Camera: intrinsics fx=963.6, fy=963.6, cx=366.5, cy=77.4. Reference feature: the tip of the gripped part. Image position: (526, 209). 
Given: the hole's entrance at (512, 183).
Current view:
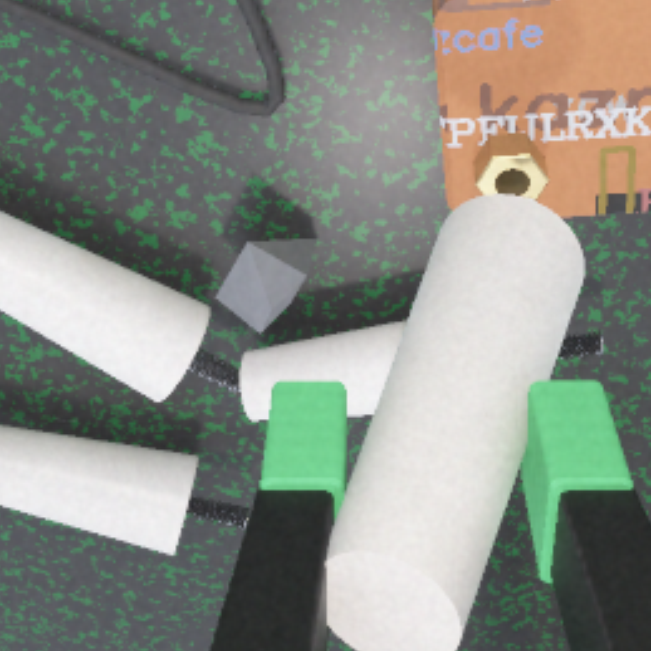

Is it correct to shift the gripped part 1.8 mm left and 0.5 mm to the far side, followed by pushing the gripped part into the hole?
Not yet. Swing the gripped part's rear end 14.8° right and 8.7° to the far side, pivoting on its tip. Then make that move, and slide it straight in.
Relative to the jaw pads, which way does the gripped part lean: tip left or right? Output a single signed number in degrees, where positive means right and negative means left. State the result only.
18.6
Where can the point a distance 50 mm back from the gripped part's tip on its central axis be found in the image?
(464, 386)
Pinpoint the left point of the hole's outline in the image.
(494, 186)
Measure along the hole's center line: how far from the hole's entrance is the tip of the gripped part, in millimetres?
9.7 mm
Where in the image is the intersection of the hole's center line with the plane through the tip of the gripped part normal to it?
(517, 213)
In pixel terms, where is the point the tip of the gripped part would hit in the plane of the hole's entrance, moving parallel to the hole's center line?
(521, 179)
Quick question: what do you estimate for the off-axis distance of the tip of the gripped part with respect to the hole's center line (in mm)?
1.9 mm
